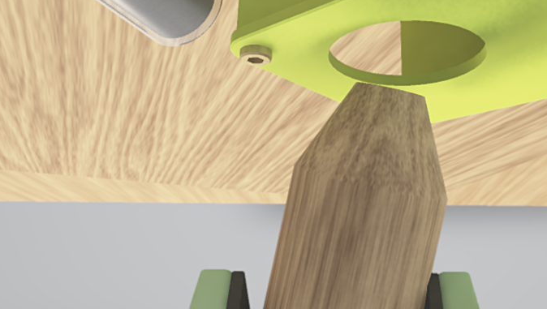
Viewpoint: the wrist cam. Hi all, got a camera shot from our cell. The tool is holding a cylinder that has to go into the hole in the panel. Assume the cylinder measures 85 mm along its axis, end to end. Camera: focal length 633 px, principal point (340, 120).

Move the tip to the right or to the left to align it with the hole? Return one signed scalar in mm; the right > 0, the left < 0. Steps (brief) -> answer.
Tip at (390, 89), hole at (406, 57)
Gap along the axis ≈ 6.9 mm
Pushed straight in, it lands at (389, 56)
Its miss has a component of 17.0 px to the left
Scale that way ≈ 5.15 px/mm
Offset = 17.0 / 5.15 = 3.3 mm
=> 3.3
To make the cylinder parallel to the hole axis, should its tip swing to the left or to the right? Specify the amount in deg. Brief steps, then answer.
Tip at (390, 89)
30 mm back along its center line: (357, 242)
If it were straight, that would be at (393, 248)
The difference has a component of 38.0 px to the left
At about 5.43 px/mm, that's 38.0 / 5.43 = 7.0 mm
Its tail end leans asin(7.0 / 30) = 13° that way, so its tip points to the right
=> left, 13°
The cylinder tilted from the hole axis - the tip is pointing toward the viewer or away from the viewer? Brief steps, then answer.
If it were straight, the cylinder would be seen about 69° from end-on
It's seen about 87° from end-on
Its tail end leans 87 - 69 = 18° away from the viewer, so its tip points toward the viewer
=> toward
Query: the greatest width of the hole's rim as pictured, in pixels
159 px
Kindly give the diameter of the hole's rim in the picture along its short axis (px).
65 px
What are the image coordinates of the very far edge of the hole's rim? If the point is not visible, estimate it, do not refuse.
(406, 85)
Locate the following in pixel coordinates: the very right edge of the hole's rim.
(486, 54)
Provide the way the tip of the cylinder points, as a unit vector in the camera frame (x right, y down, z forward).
[0.21, -0.98, -0.01]
